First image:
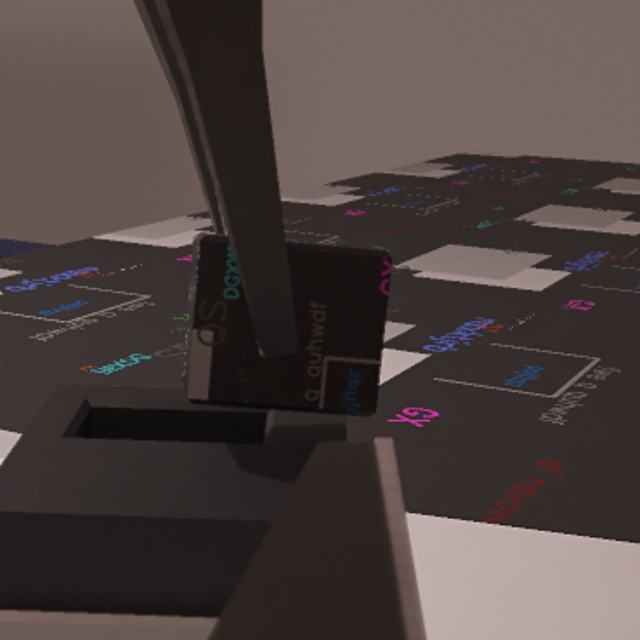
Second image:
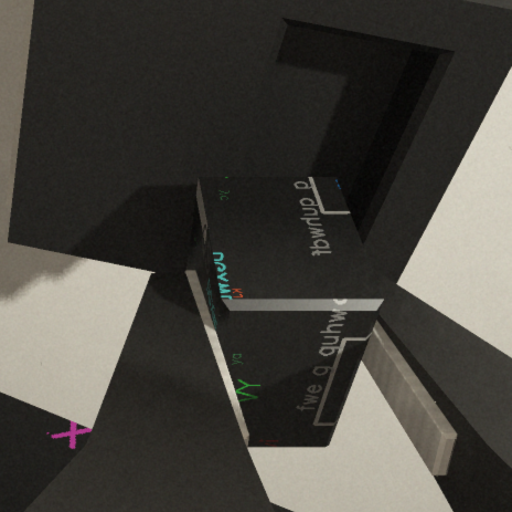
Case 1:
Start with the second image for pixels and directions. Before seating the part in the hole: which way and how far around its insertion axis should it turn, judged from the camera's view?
clockwise 8°
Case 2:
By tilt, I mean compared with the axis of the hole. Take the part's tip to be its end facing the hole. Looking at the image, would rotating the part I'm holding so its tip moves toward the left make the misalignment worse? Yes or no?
Yes
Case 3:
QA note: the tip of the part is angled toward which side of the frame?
Left
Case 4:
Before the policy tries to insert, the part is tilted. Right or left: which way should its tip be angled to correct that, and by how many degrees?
Right, 7 degrees
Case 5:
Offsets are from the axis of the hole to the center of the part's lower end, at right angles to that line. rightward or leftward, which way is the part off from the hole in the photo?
leftward
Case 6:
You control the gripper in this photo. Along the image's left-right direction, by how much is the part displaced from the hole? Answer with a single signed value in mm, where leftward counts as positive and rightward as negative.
+11.4 mm
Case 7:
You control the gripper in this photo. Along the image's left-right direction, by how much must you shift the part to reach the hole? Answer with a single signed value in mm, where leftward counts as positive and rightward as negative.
-11.4 mm
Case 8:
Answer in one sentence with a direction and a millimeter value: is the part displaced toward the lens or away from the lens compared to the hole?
It is displaced 12.3 mm away from the lens.
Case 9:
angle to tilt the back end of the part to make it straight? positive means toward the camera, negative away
+7°
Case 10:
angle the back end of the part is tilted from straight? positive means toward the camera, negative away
-7°
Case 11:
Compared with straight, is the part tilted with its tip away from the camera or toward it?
It's tilted with its tip toward the camera.
